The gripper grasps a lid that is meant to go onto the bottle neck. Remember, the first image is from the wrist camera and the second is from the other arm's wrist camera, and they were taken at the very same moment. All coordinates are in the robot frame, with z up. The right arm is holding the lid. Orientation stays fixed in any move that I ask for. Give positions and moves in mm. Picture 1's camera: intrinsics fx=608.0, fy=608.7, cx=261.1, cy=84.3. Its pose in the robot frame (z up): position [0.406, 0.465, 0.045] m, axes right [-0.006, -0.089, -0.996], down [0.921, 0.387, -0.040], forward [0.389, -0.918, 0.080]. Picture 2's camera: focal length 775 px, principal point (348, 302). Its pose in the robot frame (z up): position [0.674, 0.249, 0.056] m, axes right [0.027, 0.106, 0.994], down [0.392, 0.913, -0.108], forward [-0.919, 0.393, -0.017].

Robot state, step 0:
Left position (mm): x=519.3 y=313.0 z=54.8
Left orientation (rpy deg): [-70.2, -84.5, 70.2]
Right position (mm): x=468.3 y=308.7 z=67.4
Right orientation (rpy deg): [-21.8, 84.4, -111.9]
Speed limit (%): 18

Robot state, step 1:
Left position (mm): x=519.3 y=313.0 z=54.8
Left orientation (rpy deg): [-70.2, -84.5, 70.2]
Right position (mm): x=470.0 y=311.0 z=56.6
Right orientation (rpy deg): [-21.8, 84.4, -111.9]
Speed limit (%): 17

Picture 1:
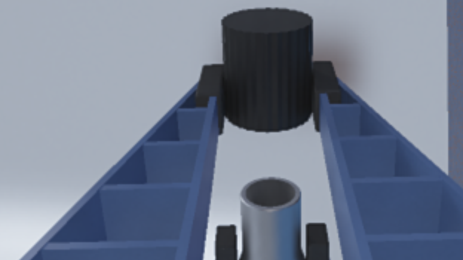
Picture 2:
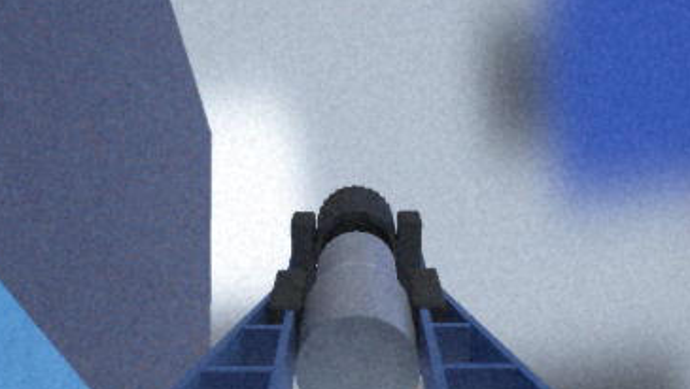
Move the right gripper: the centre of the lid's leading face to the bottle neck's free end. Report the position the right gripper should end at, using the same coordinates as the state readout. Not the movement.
x=498.8 y=304.8 z=56.2

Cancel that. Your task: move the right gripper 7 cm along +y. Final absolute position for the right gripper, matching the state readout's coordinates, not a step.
x=470.0 y=381.0 z=56.6
